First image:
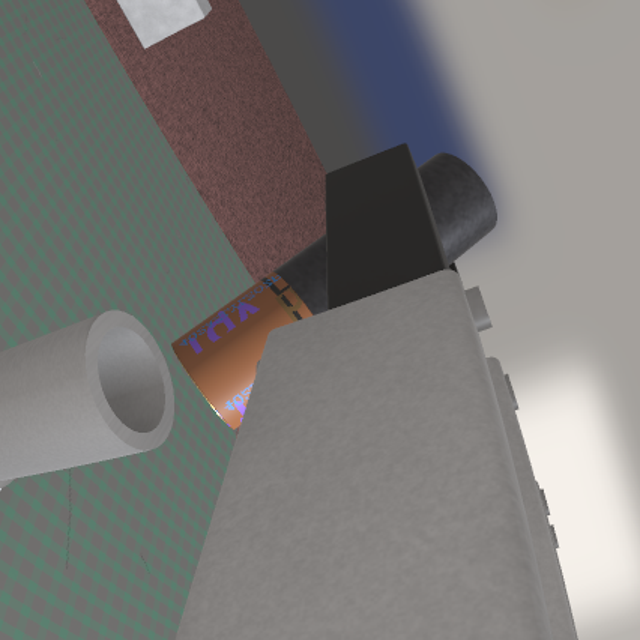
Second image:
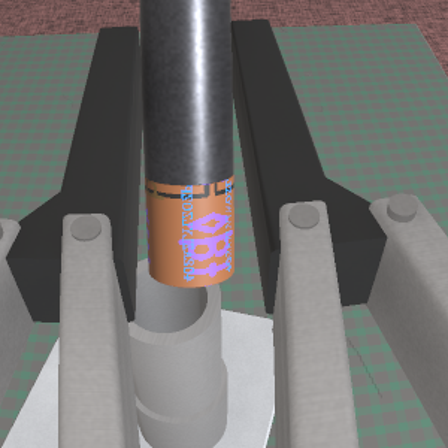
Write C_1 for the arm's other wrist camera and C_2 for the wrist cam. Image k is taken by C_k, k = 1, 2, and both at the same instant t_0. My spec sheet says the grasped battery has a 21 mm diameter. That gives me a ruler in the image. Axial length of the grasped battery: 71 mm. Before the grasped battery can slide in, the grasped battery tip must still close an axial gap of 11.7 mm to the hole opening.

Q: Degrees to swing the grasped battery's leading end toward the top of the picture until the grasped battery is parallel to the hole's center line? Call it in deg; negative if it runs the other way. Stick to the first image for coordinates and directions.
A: 18
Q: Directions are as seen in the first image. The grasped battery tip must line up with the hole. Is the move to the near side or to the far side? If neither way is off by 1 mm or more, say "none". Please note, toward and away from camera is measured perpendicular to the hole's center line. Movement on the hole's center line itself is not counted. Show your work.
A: The first image: leading end at (201, 387), hole at (133, 379)
The second image: leading end at (191, 271), hole at (165, 297)
Let g be the gap along the axis, d the offset away from the first image's camera, and s the offset downward in the first image
s ≈ 5.4 mm
In the first image it looks 12.2 mm out along the axis: 0.83 g + 0.56 d - 0.02 s = 12.2
In the second image it looks 7.2 mm across the axis (right is positive): 0.74 d + 0.68 s = 7.2
Solving: g = 11.6 mm, d = 4.8 mm
Answer: near side
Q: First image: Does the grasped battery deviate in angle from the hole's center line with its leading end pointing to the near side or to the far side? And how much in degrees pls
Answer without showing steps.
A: 25° to the near side
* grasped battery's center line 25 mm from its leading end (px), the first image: (302, 314)
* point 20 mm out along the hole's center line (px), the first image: (218, 352)
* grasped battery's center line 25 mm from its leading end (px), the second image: (189, 173)
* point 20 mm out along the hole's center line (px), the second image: (159, 251)
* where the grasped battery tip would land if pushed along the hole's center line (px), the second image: (193, 296)
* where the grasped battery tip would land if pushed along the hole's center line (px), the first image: (153, 401)
